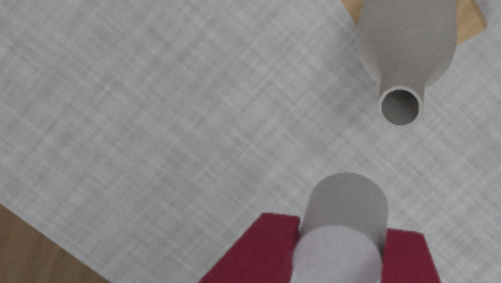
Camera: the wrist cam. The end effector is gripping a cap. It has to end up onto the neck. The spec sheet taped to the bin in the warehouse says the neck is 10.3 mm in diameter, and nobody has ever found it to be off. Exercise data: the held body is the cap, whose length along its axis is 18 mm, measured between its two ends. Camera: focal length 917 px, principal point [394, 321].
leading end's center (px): [348, 208]
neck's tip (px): [400, 107]
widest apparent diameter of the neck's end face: 46 px
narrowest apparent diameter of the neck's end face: 43 px
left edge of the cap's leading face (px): [308, 202]
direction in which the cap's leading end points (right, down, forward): [0.05, -0.58, 0.81]
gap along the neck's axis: 59 mm
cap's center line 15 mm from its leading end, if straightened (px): [340, 255]
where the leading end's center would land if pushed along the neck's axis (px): [371, 78]
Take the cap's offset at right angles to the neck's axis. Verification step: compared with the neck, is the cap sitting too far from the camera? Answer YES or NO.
NO
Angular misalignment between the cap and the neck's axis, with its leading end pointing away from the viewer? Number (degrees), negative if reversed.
0
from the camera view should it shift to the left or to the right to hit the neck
to the right
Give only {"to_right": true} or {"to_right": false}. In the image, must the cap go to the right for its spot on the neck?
{"to_right": true}
